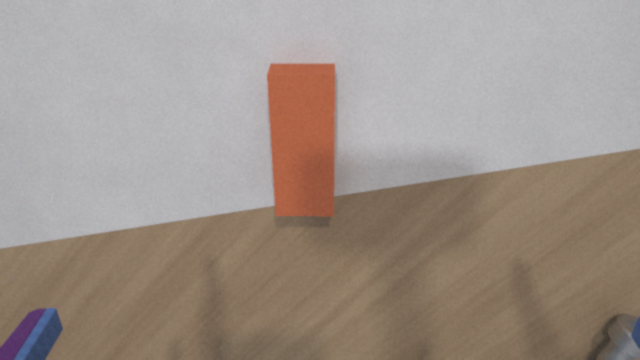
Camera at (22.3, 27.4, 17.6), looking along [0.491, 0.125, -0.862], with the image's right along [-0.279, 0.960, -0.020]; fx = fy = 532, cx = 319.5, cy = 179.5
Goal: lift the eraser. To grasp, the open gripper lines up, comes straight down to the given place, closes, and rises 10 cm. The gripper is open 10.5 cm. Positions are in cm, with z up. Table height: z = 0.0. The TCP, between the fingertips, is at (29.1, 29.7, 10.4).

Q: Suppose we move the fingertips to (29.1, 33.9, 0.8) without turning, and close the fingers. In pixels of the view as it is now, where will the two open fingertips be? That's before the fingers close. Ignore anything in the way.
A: (302, 143) and (604, 144)

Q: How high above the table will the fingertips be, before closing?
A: 0.8 cm

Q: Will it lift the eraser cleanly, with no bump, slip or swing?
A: No.

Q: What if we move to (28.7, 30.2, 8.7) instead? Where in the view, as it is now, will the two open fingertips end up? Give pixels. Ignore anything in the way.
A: (123, 246) and (625, 250)

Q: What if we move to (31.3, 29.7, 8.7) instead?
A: (89, 327) and (543, 333)

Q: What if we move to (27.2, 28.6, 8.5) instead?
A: (46, 164) and (587, 168)

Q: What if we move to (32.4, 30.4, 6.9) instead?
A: (139, 311) and (525, 315)

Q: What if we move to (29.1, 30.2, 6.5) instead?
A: (150, 206) and (572, 209)
